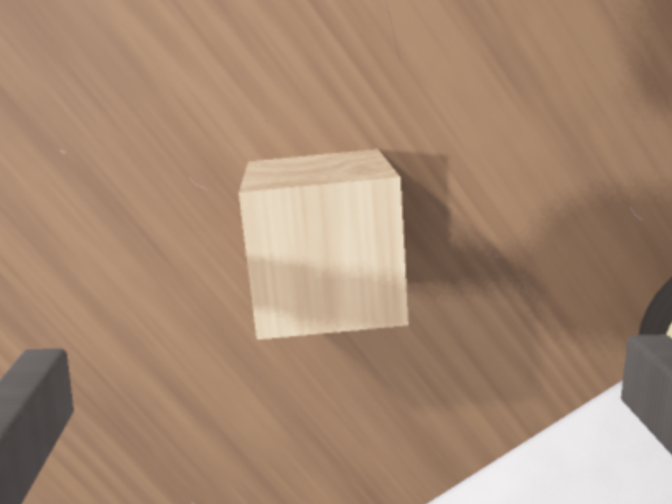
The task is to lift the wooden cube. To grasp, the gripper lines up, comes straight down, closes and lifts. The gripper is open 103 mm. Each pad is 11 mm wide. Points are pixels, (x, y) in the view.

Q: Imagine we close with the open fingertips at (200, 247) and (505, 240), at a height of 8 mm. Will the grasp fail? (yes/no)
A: no
